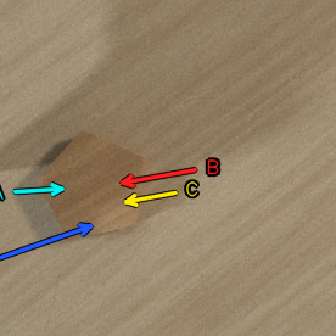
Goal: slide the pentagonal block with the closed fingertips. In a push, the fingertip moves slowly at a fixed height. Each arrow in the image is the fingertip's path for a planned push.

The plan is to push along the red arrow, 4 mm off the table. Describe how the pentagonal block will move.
It slides along with almost no turn.

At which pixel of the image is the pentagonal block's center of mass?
[96, 186]

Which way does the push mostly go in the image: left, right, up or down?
left
